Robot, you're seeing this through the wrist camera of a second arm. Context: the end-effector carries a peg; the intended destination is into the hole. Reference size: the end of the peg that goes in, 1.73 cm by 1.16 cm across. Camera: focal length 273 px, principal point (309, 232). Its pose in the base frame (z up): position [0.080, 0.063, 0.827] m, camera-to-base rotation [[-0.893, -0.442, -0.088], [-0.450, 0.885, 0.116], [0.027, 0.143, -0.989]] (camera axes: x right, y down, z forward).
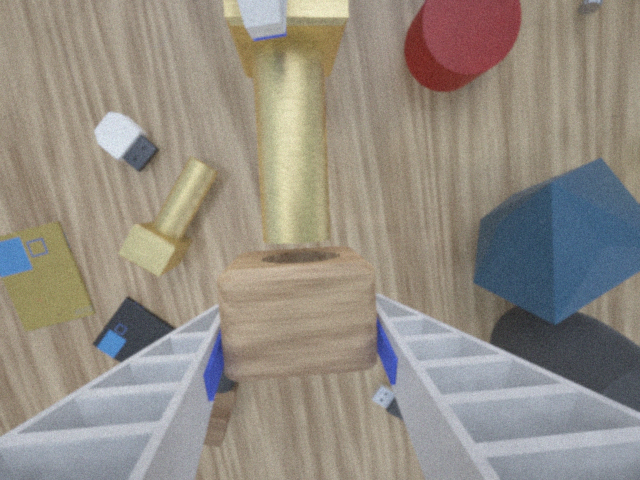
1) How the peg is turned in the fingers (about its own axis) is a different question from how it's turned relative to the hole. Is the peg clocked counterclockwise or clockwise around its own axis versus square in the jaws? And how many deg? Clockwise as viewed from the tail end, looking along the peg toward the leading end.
Counterclockwise, 14 deg
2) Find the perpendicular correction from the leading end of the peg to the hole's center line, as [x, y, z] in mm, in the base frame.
[-0.7, -0.5, 2.5]
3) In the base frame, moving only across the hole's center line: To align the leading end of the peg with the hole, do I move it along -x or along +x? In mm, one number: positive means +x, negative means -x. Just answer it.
-0.7
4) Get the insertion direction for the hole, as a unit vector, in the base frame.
[-0.49, 0.87, 0.03]
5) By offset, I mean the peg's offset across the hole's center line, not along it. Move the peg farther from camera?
No
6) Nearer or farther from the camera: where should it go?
nearer
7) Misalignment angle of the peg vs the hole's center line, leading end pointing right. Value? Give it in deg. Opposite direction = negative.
0
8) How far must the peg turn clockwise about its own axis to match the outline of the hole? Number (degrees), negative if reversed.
0
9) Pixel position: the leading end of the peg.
(297, 240)
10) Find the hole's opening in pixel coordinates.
(301, 256)
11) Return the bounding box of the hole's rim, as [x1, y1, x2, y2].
[261, 251, 340, 263]
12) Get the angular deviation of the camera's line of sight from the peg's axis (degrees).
83 deg
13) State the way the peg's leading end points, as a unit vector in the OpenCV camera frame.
[0.04, 0.99, 0.10]
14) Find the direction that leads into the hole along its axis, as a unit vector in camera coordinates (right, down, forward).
[0.05, 0.99, 0.11]
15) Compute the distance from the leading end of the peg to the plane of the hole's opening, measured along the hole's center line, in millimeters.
3.9 mm
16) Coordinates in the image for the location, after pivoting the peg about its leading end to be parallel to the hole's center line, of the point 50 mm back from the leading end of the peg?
(285, 30)
